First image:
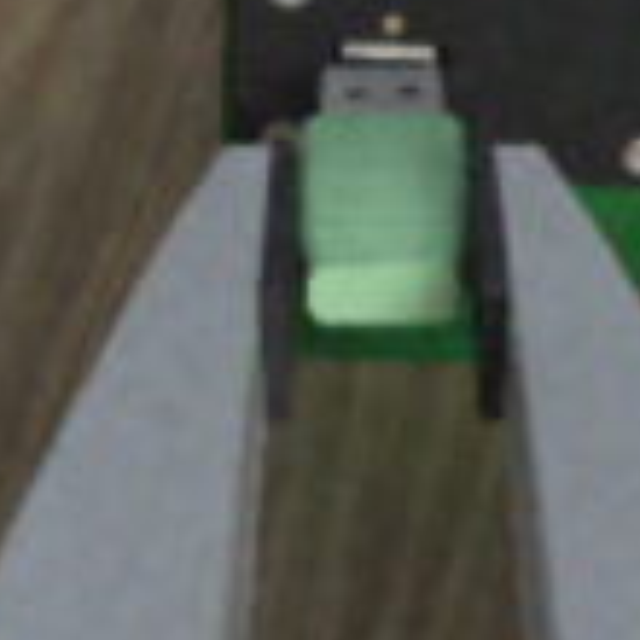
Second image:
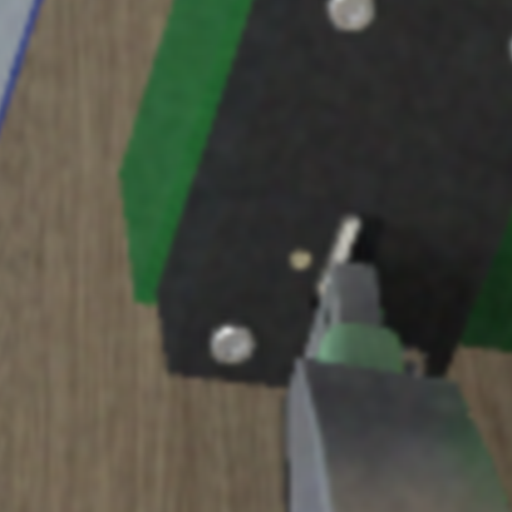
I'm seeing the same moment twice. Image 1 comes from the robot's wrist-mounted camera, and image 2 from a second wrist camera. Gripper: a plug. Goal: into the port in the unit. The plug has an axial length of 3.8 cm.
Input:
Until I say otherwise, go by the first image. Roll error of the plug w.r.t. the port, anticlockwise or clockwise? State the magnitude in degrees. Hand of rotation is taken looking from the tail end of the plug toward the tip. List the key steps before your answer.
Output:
Across its tip, its midline runs from (323, 86) to (439, 85)
Matched to the port, that would run from (323, 82) to (439, 89)
So it's rolled about 4° anticlockwise
Answer: Anticlockwise, 4 deg
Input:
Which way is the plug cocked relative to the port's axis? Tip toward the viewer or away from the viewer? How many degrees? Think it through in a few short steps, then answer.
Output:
If it were straight, the plug would be seen about 36° from end-on
It's seen about 28° from end-on
Its tail end leans 36 - 28 = 8° toward the viewer, so its tip points away from the viewer
Answer: Away, 8 deg
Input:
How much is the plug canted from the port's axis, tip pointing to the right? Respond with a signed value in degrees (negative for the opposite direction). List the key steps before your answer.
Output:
Tip at (381, 86)
30 mm back along its center line: (383, 242)
If it were straight, that would be at (385, 278)
The difference has a component of 1.7 px to the left
At about 10.97 px/mm, that's 1.7 / 10.97 = 0.2 mm
Its tail end leans asin(0.2 / 30) = 0° that way
Answer: 0
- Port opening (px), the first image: (388, 63)
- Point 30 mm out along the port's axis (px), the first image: (393, 246)
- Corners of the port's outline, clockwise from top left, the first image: (331, 41), (448, 47), (444, 85), (328, 79)
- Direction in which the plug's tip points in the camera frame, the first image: [-0.02, -0.53, 0.84]
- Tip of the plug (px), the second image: (340, 310)
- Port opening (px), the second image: (348, 265)
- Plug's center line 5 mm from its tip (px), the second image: (342, 342)
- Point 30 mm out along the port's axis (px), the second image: (412, 468)
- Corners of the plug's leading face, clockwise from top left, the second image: (332, 257), (376, 265), (347, 362), (304, 355)
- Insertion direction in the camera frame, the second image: [-0.25, -0.40, 0.88]
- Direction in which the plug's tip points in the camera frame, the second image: [-0.12, -0.38, 0.92]
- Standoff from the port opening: 6.8 mm
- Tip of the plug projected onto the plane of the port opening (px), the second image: (327, 269)
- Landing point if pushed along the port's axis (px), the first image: (380, 48)
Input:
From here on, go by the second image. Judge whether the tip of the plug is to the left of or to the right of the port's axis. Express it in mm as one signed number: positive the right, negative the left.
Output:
-2.2
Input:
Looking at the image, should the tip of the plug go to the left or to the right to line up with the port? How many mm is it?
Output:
Right, 2.2 mm
